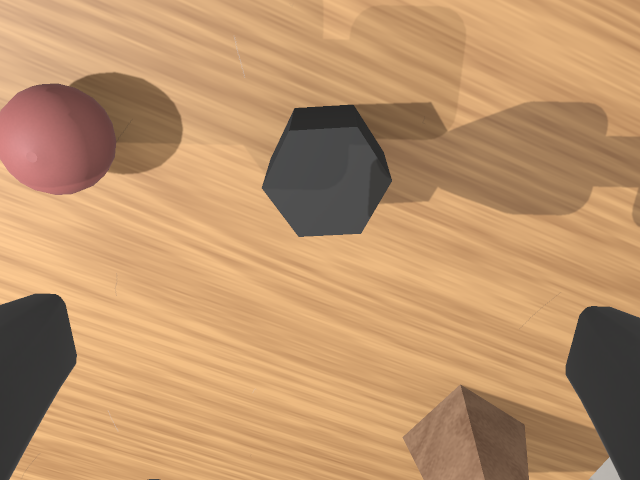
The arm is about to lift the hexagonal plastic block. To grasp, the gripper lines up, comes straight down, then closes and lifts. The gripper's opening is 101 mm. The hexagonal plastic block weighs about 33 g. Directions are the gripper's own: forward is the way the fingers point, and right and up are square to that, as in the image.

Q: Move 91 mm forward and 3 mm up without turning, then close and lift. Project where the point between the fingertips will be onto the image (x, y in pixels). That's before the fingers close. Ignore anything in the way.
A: (324, 170)

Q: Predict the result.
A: It's held firmly, and lifts cleanly.

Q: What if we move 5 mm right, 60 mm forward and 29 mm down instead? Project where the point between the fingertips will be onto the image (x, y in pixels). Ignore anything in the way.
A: (337, 297)

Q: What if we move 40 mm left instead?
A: (125, 331)

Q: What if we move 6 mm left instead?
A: (291, 334)

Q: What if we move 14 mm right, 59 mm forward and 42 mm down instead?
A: (361, 332)

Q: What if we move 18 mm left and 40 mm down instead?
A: (239, 474)

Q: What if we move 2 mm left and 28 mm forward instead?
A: (313, 267)

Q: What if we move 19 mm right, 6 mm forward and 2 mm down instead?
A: (412, 326)

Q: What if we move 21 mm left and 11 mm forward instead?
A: (227, 303)
